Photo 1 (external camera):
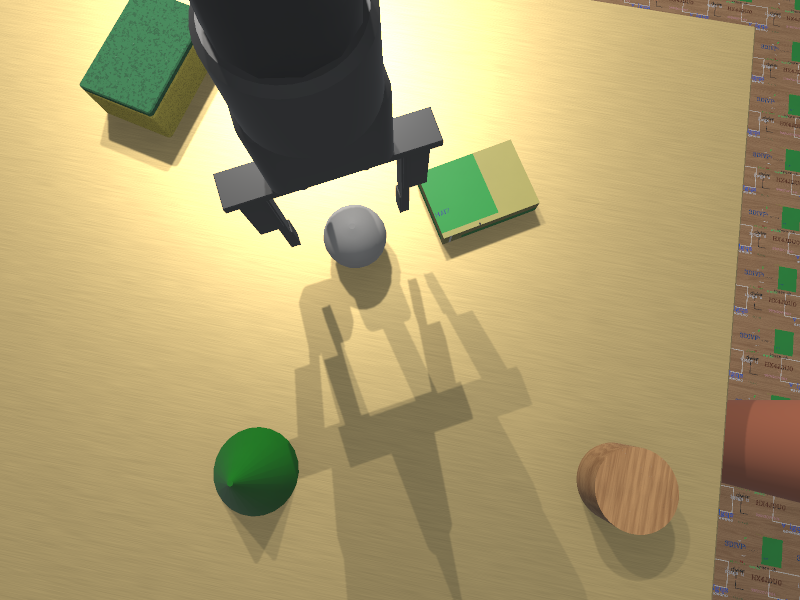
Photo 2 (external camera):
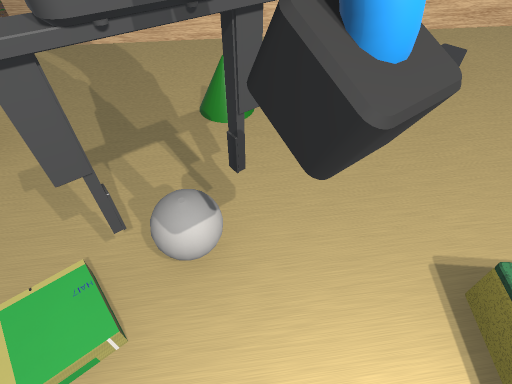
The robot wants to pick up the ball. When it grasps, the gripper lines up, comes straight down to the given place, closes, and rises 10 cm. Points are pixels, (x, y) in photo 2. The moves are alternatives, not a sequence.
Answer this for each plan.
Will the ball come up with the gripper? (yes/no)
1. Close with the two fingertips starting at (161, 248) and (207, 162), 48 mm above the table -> no
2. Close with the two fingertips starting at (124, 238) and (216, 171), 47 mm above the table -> no
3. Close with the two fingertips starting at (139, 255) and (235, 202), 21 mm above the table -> yes
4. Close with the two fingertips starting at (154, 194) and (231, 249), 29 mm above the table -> yes
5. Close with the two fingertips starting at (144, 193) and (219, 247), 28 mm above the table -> yes
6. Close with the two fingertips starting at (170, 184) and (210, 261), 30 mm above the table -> yes
